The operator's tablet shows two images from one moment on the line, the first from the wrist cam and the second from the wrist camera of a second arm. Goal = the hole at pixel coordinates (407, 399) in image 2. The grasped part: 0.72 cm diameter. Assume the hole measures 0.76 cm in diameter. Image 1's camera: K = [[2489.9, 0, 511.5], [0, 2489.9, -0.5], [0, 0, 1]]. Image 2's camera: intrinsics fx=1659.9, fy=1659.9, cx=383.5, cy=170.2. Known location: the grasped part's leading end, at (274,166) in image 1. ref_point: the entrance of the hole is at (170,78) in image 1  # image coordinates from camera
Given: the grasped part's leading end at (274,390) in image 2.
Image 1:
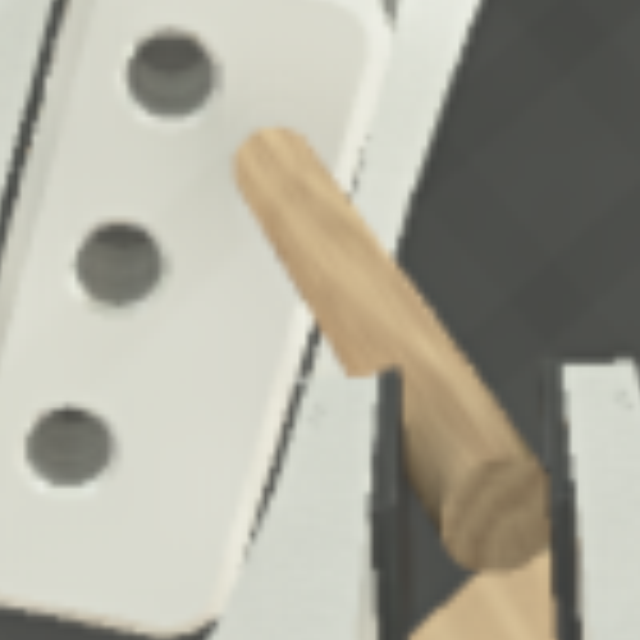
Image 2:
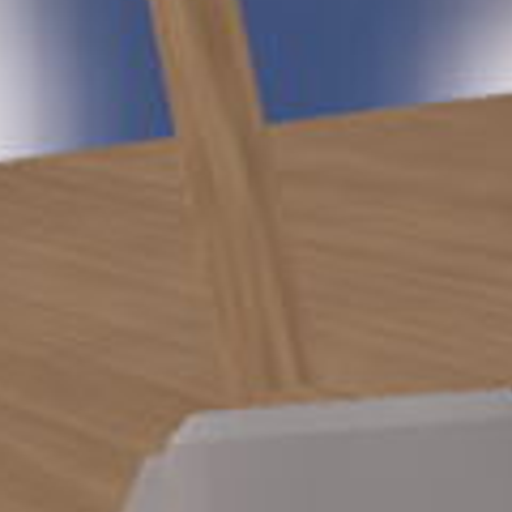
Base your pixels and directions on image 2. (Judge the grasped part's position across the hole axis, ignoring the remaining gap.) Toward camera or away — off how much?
5 mm away from the camera.

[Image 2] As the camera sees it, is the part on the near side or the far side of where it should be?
the far side

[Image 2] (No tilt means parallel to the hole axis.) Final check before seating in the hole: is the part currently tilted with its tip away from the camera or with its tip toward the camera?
It is tilted with its tip 3° away from the camera.

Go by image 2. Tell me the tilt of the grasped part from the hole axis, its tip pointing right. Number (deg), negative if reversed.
8

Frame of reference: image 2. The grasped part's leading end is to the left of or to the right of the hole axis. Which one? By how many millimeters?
Left, 10 mm

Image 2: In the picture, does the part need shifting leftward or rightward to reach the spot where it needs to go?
It needs shifting rightward.

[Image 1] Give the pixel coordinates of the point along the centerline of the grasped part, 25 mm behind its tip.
(332,256)

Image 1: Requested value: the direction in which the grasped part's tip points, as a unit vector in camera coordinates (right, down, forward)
[-0.27, -0.21, 0.94]

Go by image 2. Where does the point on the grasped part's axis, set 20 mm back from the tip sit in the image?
(224,147)

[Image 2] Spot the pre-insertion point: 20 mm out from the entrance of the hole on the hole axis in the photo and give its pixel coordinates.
(386,144)

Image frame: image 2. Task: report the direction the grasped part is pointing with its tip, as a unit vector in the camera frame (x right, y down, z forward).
[0.21, 0.97, -0.10]

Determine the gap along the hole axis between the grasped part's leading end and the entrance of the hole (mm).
2 mm

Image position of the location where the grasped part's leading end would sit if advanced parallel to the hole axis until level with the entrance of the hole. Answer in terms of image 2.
(275,411)

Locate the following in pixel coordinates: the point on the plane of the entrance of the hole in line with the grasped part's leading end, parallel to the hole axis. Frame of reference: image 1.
(273,160)
